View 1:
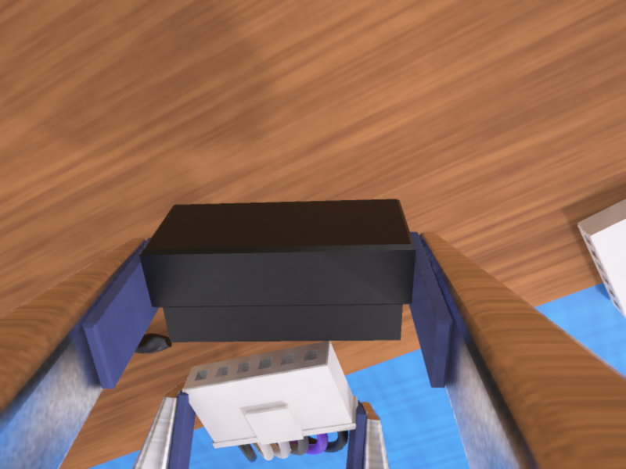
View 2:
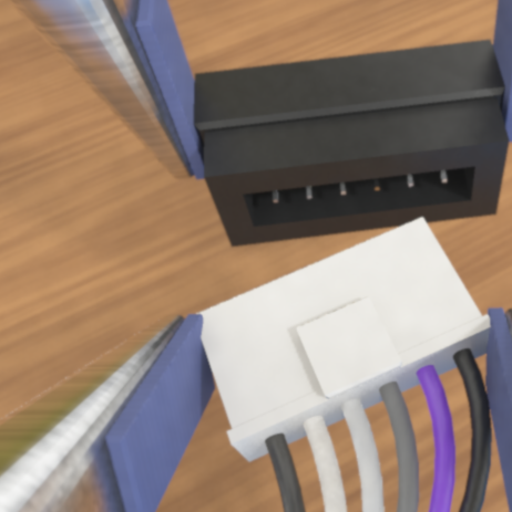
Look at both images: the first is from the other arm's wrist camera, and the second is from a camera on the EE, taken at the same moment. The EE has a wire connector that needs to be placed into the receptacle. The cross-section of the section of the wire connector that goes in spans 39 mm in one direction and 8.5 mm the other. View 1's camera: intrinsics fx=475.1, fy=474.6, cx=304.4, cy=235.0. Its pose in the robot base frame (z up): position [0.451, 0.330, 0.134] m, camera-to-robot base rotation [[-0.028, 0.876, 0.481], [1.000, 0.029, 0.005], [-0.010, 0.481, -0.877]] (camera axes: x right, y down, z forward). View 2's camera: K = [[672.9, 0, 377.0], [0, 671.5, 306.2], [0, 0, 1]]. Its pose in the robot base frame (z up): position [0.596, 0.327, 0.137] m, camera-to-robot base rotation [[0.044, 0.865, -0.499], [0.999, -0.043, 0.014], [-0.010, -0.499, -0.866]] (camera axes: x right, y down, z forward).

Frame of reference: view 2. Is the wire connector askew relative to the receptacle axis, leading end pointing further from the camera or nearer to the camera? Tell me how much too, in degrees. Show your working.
If it were straight, the wire connector would be seen about 57° from end-on
It's seen about 57° from end-on
Its tail end leans 57 - 57 = 0°
Answer: 0 degrees

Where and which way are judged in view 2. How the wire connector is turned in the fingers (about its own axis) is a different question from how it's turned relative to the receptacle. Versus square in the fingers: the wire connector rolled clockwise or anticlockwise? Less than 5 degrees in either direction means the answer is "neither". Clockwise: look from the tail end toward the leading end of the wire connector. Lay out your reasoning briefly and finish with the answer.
Across its leading end, its midline runs from [202, 326] to [423, 231]
Square in the fingers, that would run from [200, 323] to [423, 234]
So it's rolled about 3° anticlockwise
Answer: neither

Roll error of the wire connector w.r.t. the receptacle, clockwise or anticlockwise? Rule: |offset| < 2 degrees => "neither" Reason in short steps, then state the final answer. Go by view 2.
Across its leading end, its midline runs from [202, 326] to [423, 231]
Matched to the receptacle, that would run from [199, 322] to [423, 236]
So it's rolled about 4° anticlockwise
Answer: Anticlockwise
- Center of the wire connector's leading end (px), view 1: [254, 365]
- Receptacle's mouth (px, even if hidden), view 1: [287, 313]
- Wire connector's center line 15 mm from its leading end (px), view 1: [275, 405]
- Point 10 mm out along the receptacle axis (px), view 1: [290, 346]
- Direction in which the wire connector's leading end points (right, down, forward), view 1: [-0.33, -0.84, -0.44]
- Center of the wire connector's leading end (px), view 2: [314, 277]
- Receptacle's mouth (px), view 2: [361, 197]
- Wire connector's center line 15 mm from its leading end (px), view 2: [350, 353]
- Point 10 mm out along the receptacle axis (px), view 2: [367, 243]
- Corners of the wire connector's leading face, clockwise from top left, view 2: [192, 314], [422, 216], [424, 245], [211, 337]
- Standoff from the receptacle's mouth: 15.8 mm
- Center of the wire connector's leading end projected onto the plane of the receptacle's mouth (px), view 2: [308, 202]
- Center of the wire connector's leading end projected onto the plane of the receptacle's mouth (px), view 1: [247, 314]

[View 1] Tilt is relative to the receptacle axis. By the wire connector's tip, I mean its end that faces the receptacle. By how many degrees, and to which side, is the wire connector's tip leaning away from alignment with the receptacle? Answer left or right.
16 degrees, left

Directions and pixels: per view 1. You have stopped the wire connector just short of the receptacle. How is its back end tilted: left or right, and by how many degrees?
Right, 16°
